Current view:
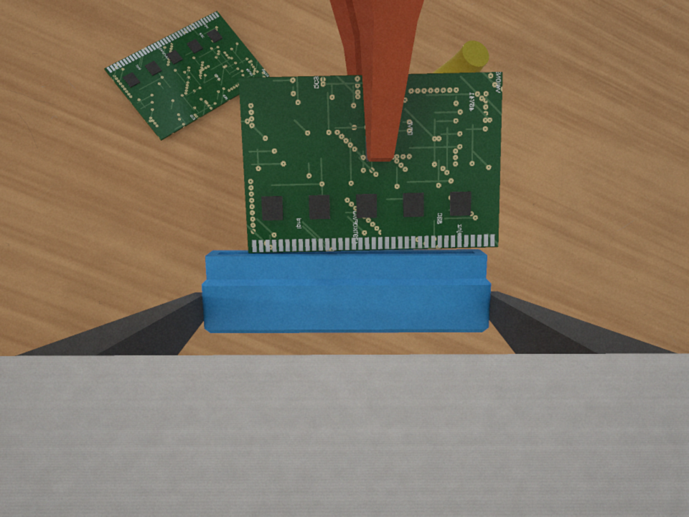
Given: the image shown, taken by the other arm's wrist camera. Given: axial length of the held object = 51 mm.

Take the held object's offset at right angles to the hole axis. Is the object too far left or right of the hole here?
right

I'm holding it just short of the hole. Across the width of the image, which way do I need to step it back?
To the left.

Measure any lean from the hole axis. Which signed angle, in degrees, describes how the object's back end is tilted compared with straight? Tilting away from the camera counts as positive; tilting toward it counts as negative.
+2°
